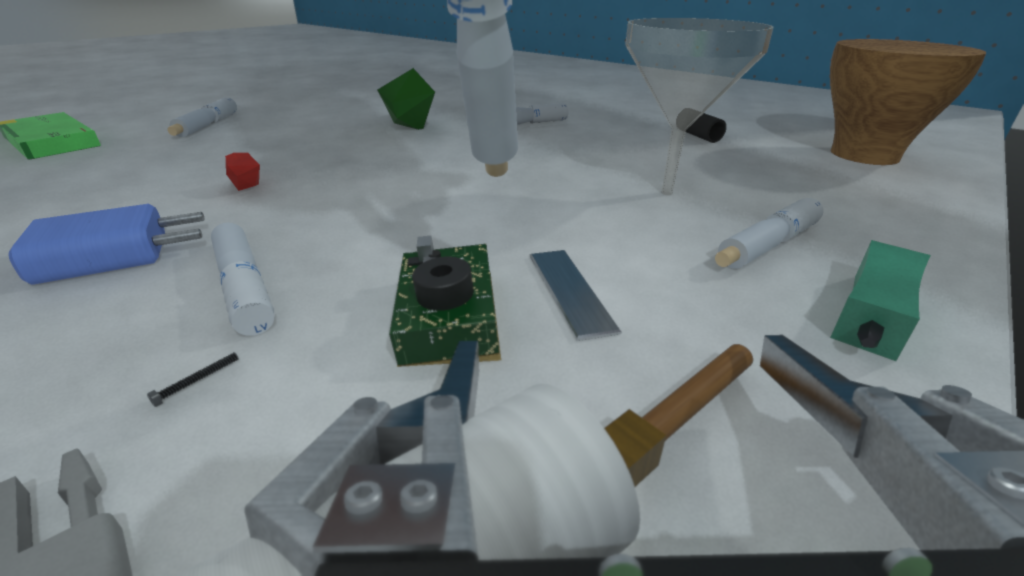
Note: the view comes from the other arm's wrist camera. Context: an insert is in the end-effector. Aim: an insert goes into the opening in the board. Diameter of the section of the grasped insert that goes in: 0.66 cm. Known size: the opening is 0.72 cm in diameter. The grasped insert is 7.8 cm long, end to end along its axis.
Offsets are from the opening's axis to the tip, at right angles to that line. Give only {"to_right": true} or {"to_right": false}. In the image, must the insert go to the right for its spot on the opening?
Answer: {"to_right": false}
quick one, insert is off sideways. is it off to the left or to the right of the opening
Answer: to the right
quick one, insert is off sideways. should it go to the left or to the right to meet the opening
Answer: to the left
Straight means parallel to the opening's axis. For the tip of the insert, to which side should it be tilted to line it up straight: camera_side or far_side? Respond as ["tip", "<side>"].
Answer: ["tip", "camera_side"]
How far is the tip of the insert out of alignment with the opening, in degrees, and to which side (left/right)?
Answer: 2.0 degrees, right
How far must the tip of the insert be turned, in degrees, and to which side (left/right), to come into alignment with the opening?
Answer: 2.0 degrees, left
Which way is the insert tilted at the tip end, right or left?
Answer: Right
